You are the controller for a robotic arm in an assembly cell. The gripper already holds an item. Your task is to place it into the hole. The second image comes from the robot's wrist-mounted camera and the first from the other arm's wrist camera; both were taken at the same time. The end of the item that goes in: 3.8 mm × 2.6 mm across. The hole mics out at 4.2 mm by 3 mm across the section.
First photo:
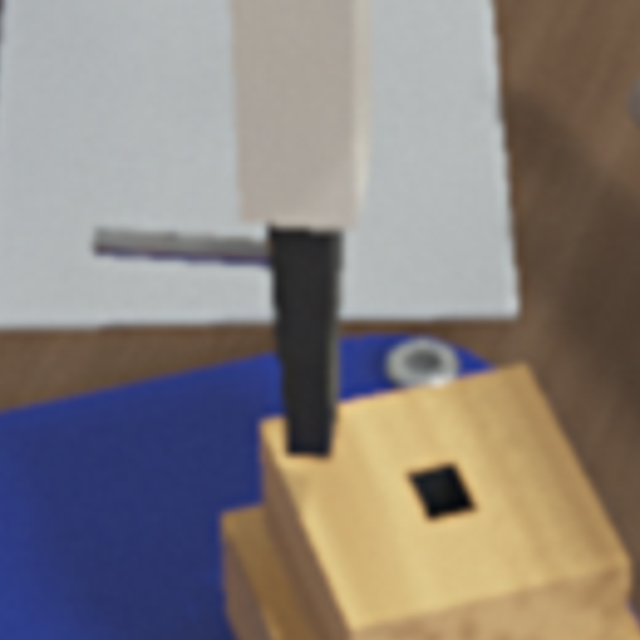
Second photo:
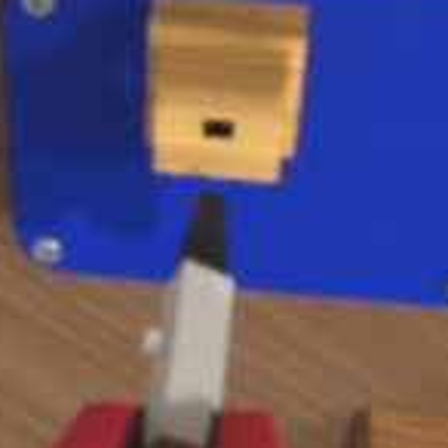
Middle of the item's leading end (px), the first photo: (312, 435)
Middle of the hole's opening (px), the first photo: (441, 491)
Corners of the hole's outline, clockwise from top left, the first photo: (404, 472), (455, 460), (479, 510), (428, 522)
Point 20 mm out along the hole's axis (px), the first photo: (444, 207)
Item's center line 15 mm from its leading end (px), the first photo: (306, 216)
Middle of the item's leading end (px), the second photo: (209, 199)
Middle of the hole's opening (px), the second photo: (218, 129)
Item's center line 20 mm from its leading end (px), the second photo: (196, 300)
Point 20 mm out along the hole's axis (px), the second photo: (206, 225)
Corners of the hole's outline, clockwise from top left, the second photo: (203, 118), (234, 121), (233, 139), (202, 137)
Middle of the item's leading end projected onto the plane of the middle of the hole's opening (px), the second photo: (212, 172)
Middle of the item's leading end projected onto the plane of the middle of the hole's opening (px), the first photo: (314, 515)

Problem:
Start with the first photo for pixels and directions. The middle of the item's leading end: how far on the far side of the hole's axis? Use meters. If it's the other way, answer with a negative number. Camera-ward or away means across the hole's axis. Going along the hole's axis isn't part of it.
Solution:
-0.0018

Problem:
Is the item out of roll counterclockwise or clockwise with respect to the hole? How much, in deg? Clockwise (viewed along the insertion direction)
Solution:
24° clockwise

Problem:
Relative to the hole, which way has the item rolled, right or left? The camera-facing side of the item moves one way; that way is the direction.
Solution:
Left

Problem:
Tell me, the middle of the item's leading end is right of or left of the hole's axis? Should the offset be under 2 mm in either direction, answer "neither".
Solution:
Left

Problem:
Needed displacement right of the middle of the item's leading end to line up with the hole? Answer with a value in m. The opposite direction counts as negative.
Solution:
0.0069
